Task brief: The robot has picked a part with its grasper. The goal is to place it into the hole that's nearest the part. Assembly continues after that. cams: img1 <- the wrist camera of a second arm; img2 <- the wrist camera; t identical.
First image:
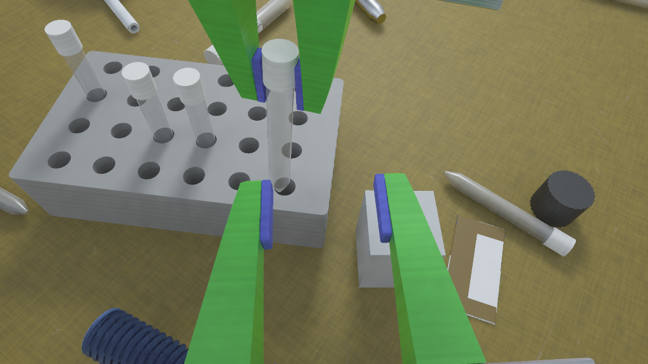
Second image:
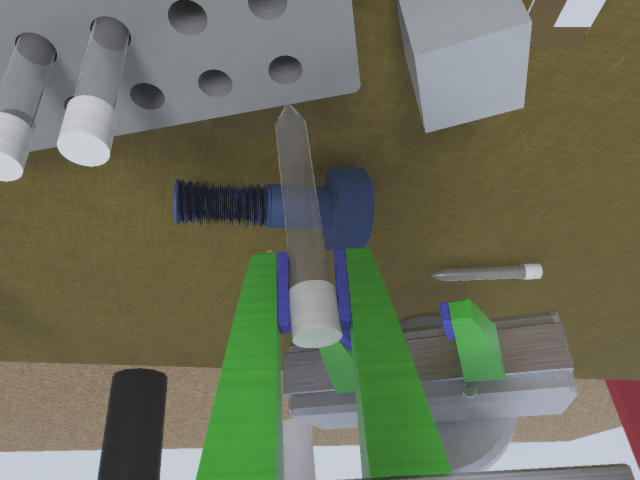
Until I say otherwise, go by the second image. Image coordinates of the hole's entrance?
(285, 70)
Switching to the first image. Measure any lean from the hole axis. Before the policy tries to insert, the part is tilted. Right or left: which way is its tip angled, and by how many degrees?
Left, 3 degrees
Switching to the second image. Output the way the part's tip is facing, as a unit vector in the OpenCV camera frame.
[-0.11, -0.83, 0.54]
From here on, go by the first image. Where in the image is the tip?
(279, 189)
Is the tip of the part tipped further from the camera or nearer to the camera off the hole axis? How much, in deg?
Nearer, 1°
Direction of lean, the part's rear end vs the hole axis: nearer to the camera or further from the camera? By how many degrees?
Further, 1°
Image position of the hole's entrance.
(284, 186)
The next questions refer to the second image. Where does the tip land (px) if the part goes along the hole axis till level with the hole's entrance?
(287, 89)
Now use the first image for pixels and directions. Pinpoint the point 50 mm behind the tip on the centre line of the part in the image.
(280, 104)
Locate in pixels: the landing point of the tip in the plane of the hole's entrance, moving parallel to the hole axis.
(280, 198)
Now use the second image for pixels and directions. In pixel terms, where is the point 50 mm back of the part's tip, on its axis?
(306, 253)
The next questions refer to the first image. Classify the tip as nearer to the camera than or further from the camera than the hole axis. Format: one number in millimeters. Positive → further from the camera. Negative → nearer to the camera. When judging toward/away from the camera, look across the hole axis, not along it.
-6.3
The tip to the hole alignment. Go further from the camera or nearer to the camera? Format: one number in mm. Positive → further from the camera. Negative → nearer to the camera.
6.3
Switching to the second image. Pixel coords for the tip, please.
(288, 107)
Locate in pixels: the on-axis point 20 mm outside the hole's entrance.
(288, 121)
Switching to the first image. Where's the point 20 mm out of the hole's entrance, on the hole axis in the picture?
(283, 159)
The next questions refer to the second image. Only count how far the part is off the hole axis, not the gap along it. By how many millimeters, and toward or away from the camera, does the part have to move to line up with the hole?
6.7 mm toward the camera.
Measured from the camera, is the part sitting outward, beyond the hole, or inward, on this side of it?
Outward
